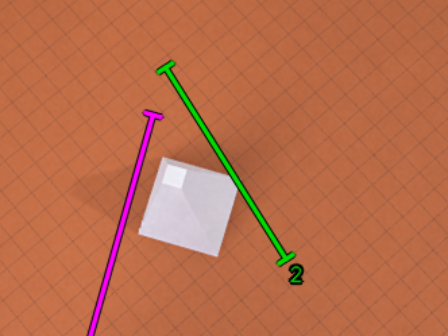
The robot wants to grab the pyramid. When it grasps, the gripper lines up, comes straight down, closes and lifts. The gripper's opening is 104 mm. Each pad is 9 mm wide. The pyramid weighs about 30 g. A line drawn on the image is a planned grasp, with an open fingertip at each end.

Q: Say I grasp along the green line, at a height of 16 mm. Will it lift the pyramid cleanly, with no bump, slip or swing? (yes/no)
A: no
